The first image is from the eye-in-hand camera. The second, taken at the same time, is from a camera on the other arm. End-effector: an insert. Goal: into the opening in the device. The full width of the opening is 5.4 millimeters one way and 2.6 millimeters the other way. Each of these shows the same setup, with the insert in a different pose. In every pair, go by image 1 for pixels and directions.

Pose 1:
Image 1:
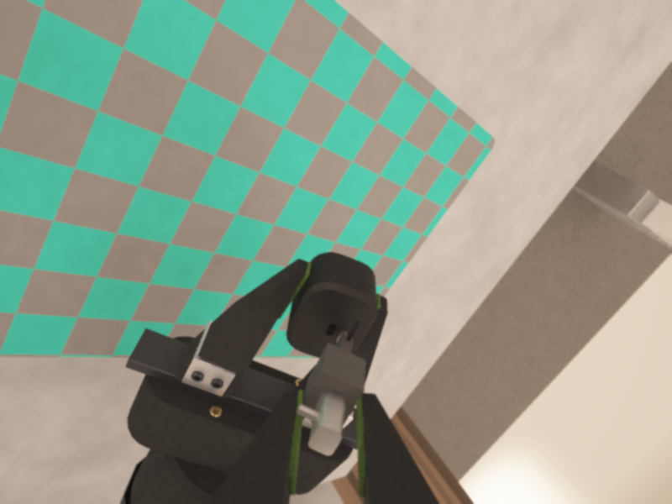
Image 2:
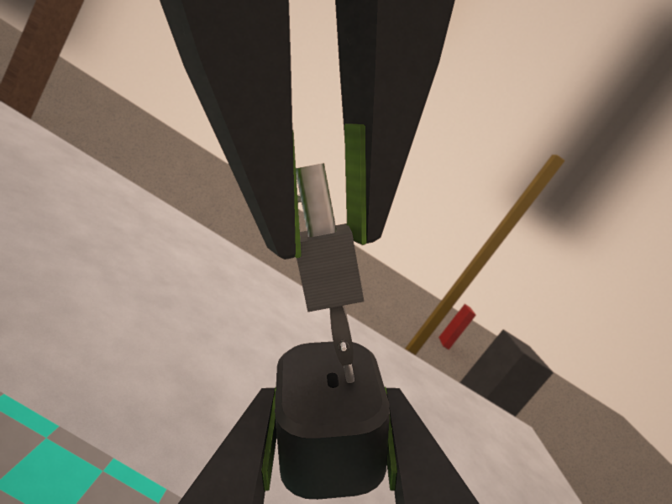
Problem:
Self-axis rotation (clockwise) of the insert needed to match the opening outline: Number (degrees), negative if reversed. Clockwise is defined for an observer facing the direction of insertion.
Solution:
-1.8

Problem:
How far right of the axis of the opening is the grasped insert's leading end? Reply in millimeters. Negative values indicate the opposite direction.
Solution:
3.6

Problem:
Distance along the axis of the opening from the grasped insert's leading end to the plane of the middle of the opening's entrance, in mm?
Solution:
0.7 mm

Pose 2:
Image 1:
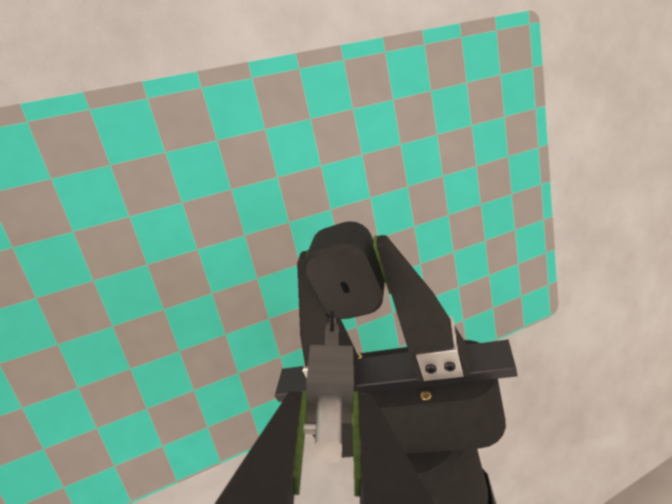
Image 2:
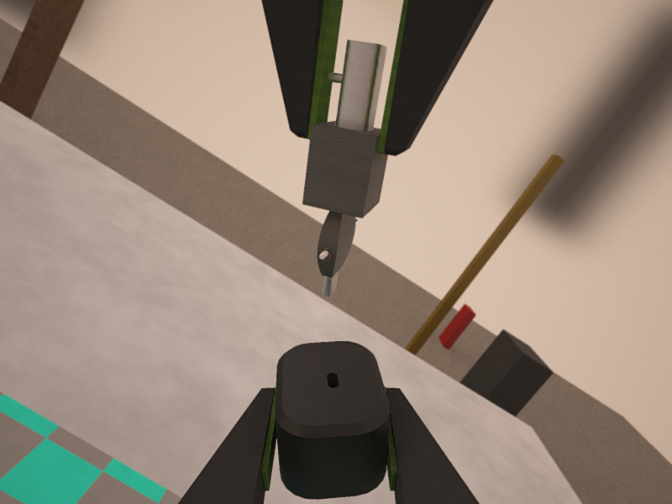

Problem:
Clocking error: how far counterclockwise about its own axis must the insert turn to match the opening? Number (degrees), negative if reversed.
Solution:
23.7

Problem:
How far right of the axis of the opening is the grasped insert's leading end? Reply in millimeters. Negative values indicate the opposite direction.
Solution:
-1.3

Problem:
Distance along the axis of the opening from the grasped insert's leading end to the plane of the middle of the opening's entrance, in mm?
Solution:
22.3 mm

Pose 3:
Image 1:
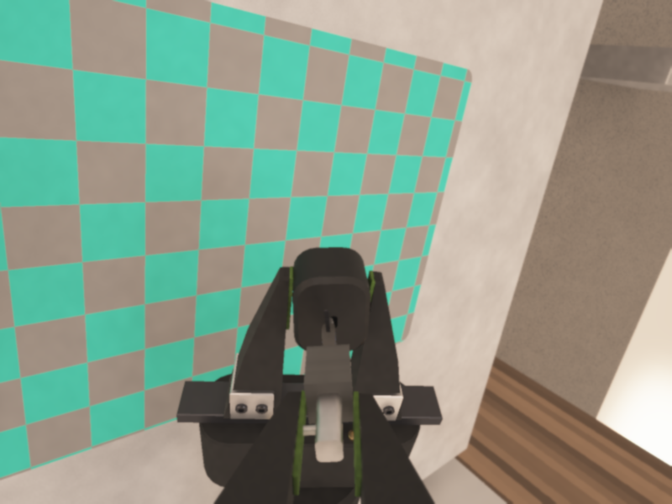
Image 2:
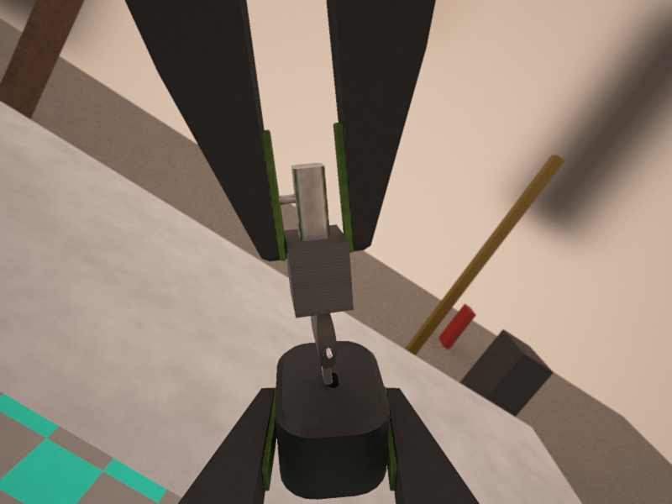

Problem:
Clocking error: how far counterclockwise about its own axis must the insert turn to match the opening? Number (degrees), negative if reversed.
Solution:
-4.8

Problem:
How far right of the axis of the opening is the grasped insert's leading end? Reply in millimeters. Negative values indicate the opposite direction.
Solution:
-1.2

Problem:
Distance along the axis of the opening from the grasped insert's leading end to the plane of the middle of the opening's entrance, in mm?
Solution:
0.4 mm

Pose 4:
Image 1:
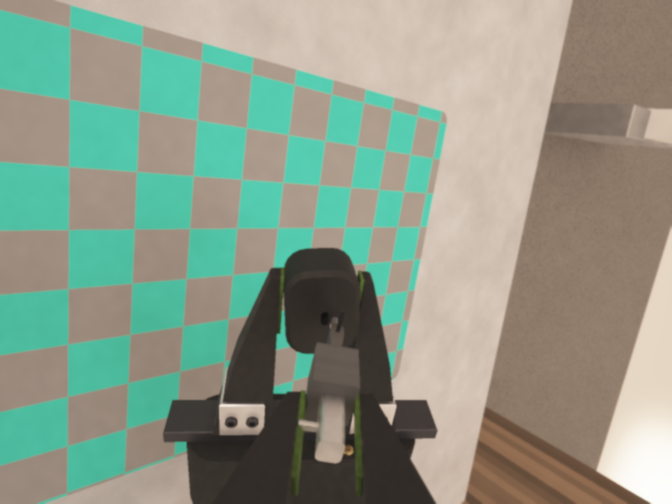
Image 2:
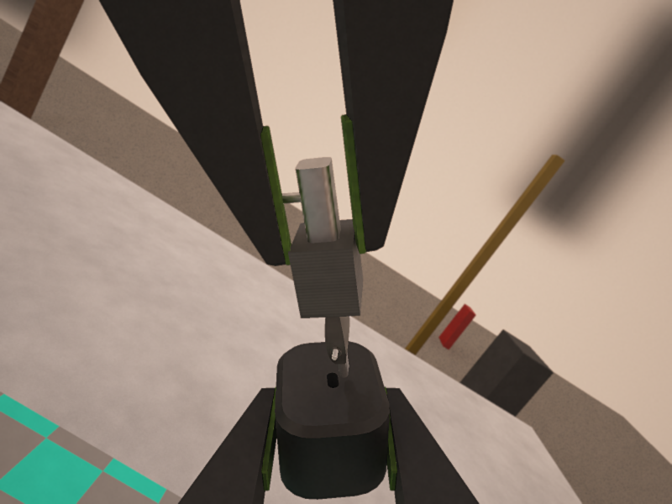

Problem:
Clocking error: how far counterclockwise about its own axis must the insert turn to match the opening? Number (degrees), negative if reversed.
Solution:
11.2

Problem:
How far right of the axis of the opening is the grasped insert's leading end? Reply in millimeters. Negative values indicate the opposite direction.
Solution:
2.7

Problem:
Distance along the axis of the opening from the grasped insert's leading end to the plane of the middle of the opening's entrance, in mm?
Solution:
2.4 mm
